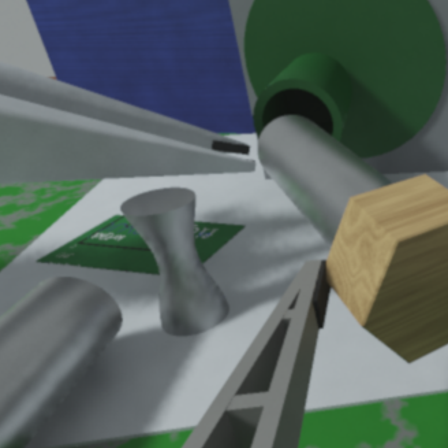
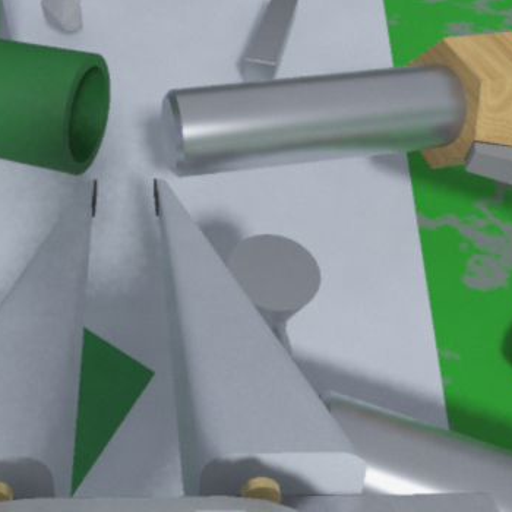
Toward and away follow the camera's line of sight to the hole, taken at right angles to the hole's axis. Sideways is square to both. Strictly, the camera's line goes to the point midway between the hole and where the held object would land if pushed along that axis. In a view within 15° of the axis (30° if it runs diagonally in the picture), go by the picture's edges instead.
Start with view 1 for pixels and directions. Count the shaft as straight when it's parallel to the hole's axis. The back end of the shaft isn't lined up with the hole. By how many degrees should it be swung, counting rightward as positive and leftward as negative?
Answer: -24°
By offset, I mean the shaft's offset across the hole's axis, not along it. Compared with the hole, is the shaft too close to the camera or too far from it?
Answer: Too far
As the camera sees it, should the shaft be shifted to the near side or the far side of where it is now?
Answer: the near side
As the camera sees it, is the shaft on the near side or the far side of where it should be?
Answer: the far side
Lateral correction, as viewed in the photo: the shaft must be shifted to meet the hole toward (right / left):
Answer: Left
